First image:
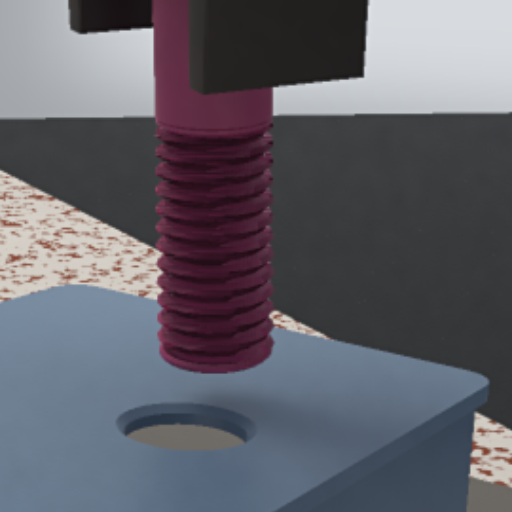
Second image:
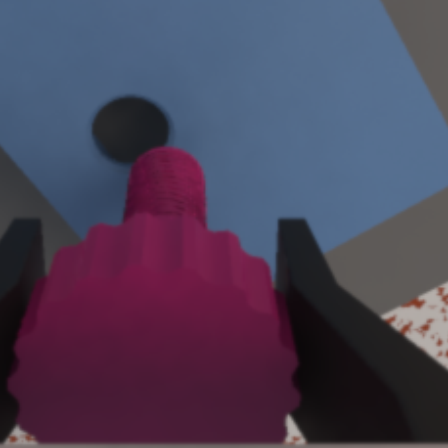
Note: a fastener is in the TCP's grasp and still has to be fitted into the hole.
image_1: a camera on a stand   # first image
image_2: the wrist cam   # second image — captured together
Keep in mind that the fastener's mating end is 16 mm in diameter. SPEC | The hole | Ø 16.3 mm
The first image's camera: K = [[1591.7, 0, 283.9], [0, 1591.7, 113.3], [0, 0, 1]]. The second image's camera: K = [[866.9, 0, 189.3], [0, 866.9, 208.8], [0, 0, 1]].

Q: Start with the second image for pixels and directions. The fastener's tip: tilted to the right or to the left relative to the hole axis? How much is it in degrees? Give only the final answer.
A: right, 3°
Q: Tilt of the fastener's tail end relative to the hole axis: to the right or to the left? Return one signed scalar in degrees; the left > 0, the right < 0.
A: +3
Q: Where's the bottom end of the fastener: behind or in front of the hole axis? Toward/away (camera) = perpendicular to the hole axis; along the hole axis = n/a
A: behind
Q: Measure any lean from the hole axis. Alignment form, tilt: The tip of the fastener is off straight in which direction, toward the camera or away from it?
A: The tip is off straight by 6° away from the camera.
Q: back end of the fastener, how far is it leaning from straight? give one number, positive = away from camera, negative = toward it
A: -6°
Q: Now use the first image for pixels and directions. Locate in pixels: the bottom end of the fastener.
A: [215, 352]
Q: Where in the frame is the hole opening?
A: [186, 425]
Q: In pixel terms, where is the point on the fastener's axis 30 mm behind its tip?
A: [214, 139]
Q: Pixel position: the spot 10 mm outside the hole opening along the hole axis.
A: [191, 351]
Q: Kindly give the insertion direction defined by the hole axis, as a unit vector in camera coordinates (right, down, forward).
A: [-0.07, 0.99, 0.14]
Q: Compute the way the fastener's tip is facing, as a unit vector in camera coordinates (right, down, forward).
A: [0.00, 0.97, 0.24]
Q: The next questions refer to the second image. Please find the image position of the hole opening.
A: [130, 135]
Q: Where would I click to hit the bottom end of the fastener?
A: [167, 180]
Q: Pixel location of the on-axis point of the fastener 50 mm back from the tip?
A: [159, 309]
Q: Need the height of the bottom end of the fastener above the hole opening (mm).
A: 7.2 mm
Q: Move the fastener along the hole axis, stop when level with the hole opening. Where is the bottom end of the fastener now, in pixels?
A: [166, 164]
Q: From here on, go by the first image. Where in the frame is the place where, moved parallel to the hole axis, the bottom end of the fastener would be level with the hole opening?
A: [212, 403]
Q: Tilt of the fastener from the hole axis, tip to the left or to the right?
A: right
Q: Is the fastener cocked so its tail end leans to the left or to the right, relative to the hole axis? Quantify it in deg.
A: left, 4°
